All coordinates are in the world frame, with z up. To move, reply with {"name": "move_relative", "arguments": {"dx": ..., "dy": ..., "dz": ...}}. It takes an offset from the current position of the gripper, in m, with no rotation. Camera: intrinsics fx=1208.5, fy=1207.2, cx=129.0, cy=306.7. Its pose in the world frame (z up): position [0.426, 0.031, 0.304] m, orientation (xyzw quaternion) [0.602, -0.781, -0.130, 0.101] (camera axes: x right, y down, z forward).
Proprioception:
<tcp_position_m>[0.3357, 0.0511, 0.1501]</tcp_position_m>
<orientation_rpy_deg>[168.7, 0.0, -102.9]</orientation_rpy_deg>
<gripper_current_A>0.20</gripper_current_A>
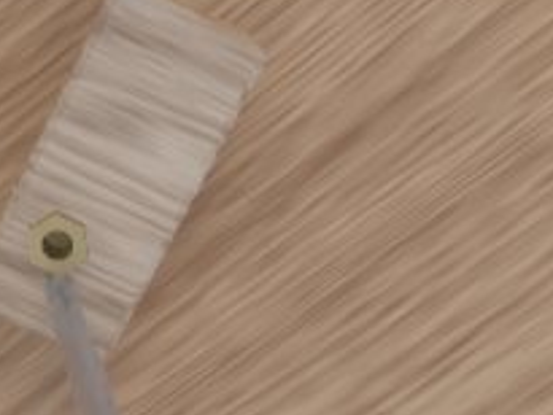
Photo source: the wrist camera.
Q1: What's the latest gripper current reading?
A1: 0.20 A
